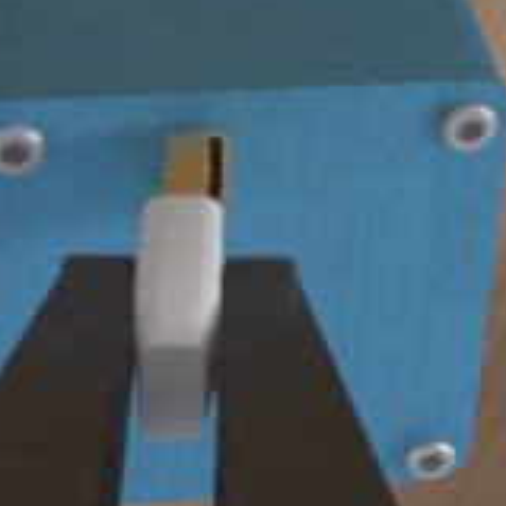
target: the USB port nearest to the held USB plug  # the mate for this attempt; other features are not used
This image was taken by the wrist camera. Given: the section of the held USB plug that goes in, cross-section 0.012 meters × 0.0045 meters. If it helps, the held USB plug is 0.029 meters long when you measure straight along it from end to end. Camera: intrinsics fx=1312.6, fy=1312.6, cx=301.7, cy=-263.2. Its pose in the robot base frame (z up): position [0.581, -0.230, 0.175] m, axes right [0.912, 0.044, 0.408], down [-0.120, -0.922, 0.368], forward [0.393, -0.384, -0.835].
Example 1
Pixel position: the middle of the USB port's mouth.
(199, 182)
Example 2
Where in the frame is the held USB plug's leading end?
(187, 173)
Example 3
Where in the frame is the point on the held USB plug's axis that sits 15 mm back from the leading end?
(180, 276)
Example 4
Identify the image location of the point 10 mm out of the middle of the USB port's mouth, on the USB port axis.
(204, 248)
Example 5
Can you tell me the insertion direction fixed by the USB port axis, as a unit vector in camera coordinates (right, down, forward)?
[-0.13, -0.39, 0.91]
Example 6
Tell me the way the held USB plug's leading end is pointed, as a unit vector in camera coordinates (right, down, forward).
[-0.03, -0.38, 0.92]
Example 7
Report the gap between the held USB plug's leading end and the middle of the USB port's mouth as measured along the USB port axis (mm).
1.4 mm
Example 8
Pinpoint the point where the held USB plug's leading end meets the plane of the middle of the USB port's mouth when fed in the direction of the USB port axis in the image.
(187, 164)
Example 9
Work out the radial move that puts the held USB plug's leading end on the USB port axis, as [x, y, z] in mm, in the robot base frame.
[1.3, -2.6, 0.4]
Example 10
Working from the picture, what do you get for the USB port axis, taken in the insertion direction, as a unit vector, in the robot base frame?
[0.29, 0.00, -0.96]
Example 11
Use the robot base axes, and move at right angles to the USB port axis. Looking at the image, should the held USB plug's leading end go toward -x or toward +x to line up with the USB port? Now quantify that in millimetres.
+x, 1.3 mm
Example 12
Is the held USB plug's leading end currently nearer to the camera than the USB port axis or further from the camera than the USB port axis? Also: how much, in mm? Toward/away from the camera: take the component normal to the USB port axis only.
Nearer, 2.7 mm
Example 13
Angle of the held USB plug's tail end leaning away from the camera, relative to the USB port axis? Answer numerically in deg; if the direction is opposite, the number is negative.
-1
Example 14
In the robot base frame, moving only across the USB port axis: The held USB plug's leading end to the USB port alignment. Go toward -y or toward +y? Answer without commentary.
-y
